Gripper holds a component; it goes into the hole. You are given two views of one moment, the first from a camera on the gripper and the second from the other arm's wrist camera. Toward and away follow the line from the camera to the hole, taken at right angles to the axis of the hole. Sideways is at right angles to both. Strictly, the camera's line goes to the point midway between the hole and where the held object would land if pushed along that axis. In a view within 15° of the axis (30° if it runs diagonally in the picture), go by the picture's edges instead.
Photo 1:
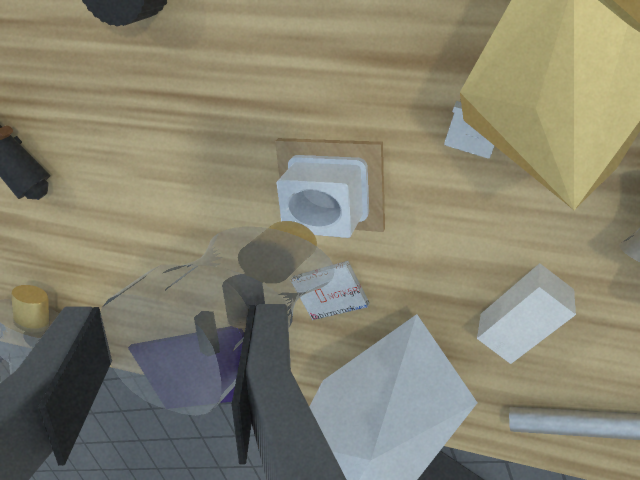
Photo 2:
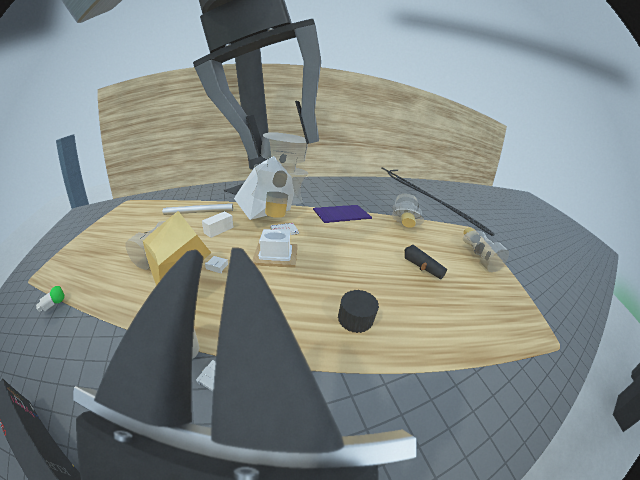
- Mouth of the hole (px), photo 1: (313, 209)
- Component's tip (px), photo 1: (292, 238)
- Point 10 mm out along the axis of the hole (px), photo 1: (305, 221)
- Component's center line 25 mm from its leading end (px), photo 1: (255, 270)
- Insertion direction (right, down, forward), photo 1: [0.31, -0.48, 0.82]
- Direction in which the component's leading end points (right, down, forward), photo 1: [0.43, -0.41, 0.80]
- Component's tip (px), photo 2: (275, 213)
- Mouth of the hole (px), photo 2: (275, 235)
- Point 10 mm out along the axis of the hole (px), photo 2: (275, 226)
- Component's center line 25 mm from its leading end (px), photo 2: (278, 189)
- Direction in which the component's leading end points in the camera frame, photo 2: [-0.18, 0.78, 0.59]
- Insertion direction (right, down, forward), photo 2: [-0.06, 0.83, 0.55]
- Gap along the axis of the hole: 23.2 mm
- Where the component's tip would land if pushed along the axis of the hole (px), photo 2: (275, 235)
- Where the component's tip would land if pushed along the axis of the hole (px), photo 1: (313, 209)
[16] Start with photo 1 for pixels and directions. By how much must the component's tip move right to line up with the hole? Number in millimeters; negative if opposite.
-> 0.0
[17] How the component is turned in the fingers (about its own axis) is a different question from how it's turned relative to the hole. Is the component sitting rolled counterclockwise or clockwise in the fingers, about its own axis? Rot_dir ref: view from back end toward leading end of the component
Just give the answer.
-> Counterclockwise
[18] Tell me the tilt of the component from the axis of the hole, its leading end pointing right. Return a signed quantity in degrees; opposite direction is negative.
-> +8
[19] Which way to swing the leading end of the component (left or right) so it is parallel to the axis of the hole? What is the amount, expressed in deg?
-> 8 deg left
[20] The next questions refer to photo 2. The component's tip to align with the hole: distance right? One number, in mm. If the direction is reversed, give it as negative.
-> 0.0
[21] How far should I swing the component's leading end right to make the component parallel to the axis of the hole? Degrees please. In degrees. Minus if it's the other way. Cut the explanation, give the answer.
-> +7
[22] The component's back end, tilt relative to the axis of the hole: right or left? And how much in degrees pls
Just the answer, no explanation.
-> 7 deg right
